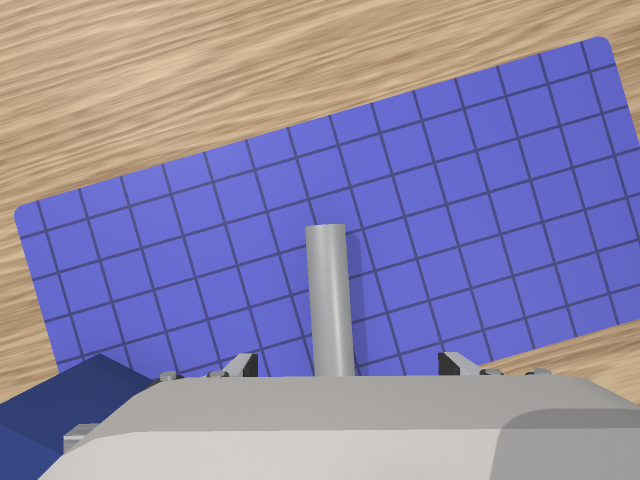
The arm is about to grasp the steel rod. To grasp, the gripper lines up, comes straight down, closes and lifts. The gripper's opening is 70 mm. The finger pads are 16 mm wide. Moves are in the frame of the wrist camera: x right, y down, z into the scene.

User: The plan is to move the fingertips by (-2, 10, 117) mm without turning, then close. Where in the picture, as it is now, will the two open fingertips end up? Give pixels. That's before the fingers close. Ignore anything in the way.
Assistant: (283, 327) and (381, 326)

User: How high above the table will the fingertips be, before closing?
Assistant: 25 mm

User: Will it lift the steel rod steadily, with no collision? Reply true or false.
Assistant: false

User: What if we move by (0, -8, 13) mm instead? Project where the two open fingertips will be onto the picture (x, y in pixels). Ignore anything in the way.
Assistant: (263, 344) and (427, 343)

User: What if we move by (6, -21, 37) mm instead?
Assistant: (282, 302) and (424, 301)

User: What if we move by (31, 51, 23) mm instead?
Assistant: (335, 467) and (489, 466)

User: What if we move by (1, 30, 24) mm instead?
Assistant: (270, 419) and (423, 417)
